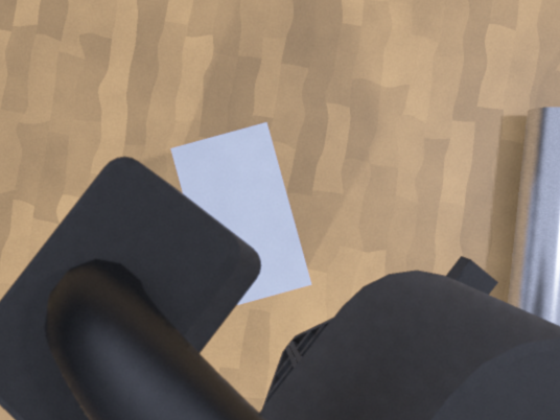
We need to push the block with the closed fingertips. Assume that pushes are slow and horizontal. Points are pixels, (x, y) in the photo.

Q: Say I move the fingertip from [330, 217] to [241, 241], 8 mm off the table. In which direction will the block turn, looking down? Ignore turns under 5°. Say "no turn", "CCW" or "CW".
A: CW
